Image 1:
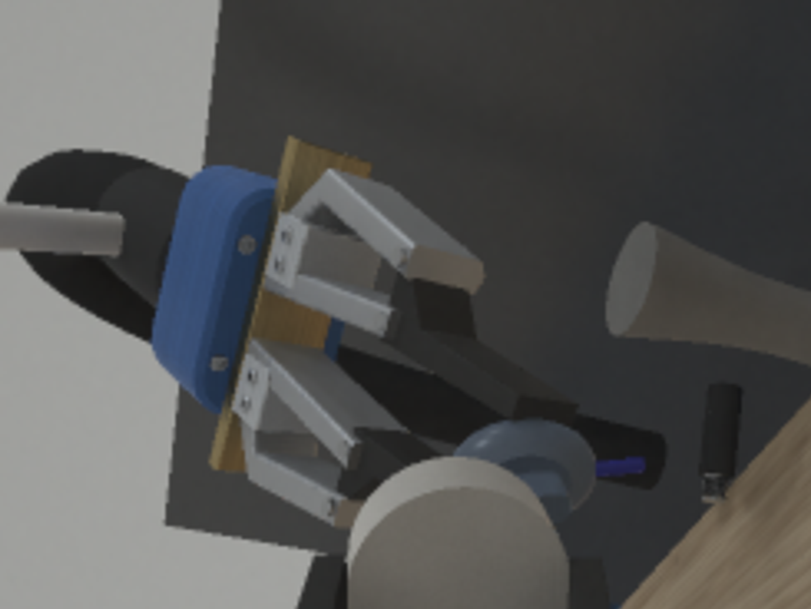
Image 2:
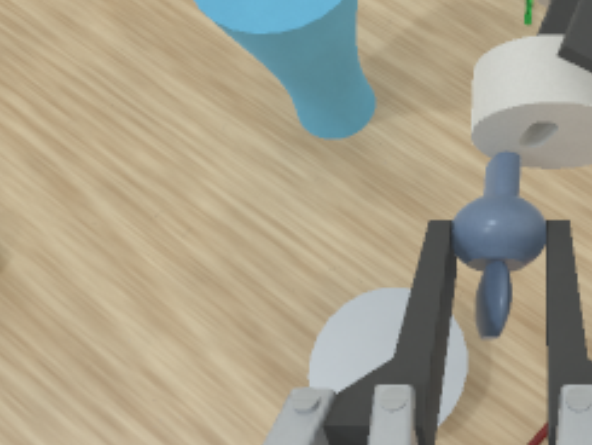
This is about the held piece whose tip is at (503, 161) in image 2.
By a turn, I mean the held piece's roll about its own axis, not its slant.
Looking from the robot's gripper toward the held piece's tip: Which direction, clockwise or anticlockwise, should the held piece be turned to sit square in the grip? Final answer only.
anticlockwise
